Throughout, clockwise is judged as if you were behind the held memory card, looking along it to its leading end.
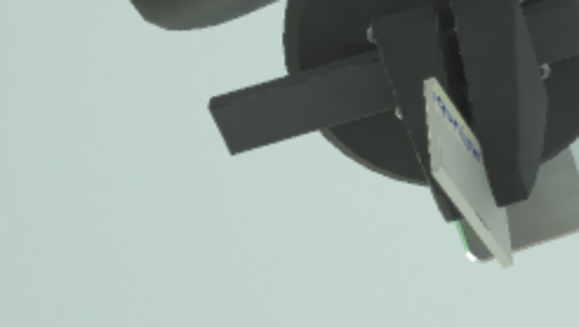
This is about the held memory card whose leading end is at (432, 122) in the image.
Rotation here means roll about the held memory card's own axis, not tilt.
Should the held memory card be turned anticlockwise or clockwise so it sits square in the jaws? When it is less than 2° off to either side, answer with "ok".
Clockwise
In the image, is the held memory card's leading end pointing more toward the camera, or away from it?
Toward
